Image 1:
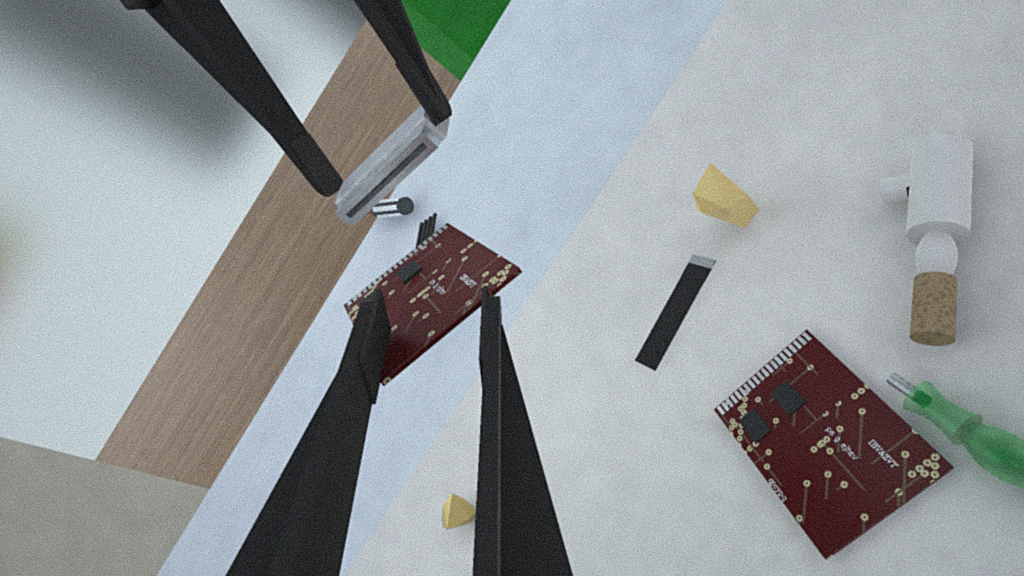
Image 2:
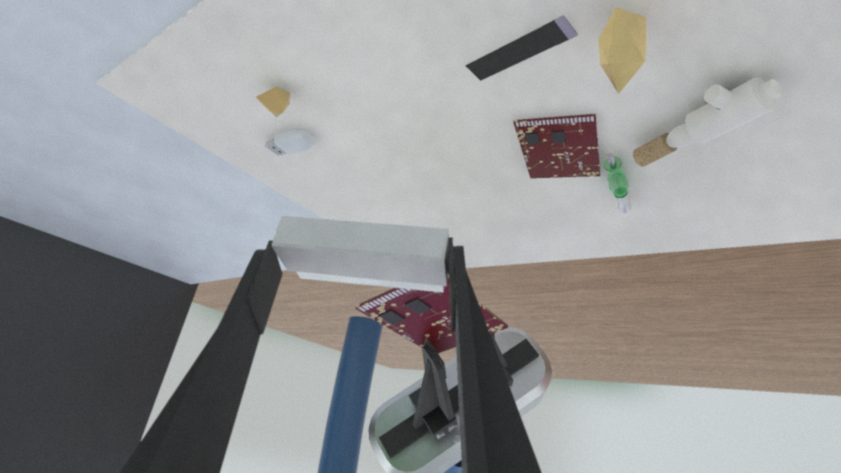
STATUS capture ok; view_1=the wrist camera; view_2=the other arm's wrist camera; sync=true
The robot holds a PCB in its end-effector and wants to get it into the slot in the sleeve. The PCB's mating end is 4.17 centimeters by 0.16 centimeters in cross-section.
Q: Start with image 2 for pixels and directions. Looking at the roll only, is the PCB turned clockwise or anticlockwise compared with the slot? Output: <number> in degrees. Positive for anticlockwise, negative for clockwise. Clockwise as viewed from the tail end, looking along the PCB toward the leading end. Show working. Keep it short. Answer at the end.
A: Across its leading end, its midline runs from (355, 306) to (435, 270)
Matched to the slot, that would run from (356, 296) to (435, 281)
So it's rolled about 14° clockwise
So: -14
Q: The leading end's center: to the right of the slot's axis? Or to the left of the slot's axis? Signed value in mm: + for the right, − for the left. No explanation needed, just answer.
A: 5.7
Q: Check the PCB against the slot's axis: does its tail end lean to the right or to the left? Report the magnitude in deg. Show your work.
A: Leading end at (393, 289)
30 mm back along its center line: (436, 318)
If it were straight, that would be at (402, 318)
The difference has a component of 31.5 px to the right
At about 2.23 px/mm, that's 31.5 / 2.23 = 14.1 mm
Its tail end leans asin(14.1 / 30) = 28° that way, so its leading end points to the left
So: Right, 28°
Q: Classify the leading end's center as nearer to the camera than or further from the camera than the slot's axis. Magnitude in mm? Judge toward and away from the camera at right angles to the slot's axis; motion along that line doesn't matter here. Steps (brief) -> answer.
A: Image 2: leading end at (393, 289), slot at (372, 274)
Image 1: leading end at (397, 264), slot at (384, 182)
Let g be the gap along the axis, d the offset away from image 2's camera, and s the offset to the right in image 2
s ≈ 5.7 mm
In image 2 it looks 8.4 mm out along the axis: 0.49 g - 0.87 d + 0.03 s = 8.4
In image 1 it looks 23.5 mm out along the axis: 0.53 g + 0.66 d - 0.52 s = 23.5
Solving: g = 36.3 mm, d = 11.0 mm
So: Further, 11.0 mm
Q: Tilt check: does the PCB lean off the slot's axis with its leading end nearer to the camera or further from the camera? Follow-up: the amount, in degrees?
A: Further, 15°
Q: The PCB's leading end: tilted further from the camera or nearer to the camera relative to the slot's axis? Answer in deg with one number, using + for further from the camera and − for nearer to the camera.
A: 15
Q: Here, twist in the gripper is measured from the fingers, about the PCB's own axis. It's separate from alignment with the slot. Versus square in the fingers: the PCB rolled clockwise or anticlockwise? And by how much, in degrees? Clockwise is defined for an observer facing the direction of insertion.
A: Anticlockwise, 32°
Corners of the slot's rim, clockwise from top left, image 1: (345, 214), (422, 142), (427, 147), (350, 218)
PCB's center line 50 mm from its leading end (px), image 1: (443, 314)
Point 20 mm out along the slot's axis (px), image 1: (375, 213)
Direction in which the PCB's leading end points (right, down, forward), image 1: [-0.39, -0.28, 0.88]
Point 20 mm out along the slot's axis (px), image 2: (381, 300)
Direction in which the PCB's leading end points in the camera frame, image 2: [-0.59, -0.49, -0.64]
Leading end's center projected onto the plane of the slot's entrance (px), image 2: (380, 243)
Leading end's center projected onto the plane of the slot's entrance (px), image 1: (411, 203)
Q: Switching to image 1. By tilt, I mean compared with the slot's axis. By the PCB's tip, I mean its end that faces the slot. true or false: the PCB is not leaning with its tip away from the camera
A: false
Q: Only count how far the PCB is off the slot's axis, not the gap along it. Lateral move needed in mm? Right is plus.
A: -10.9 mm
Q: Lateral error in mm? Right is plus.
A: 10.9 mm
